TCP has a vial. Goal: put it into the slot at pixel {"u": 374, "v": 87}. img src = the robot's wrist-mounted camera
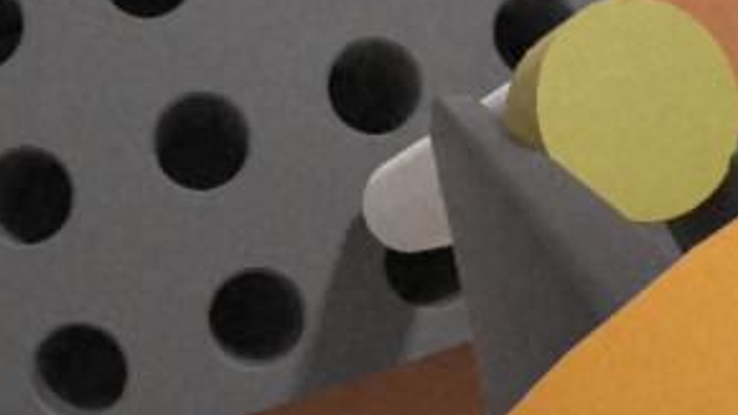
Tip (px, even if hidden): (408, 204)
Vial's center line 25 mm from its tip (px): (436, 193)
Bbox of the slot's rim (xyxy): [328, 41, 420, 134]
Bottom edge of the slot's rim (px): (375, 134)
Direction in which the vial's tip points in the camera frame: [0.00, 0.19, 0.98]
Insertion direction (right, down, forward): [0.03, 0.17, 0.98]
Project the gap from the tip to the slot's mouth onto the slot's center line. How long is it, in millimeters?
Can't tell exactly when looking along the axis: roughly 4 to 29 mm. A side view would help.
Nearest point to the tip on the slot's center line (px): (379, 81)
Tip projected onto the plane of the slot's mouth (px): (402, 206)
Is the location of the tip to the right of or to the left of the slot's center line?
Right
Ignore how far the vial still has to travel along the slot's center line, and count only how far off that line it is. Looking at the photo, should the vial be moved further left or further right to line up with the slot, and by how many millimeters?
Further left, 5 mm
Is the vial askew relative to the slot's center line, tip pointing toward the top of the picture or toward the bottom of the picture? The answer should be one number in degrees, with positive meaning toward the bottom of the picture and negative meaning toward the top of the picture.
1
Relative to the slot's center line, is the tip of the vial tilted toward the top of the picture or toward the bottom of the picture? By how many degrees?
1° down
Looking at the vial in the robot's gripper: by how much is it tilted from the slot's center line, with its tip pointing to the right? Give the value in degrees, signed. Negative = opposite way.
-2
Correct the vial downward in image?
No
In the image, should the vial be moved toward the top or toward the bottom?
Top
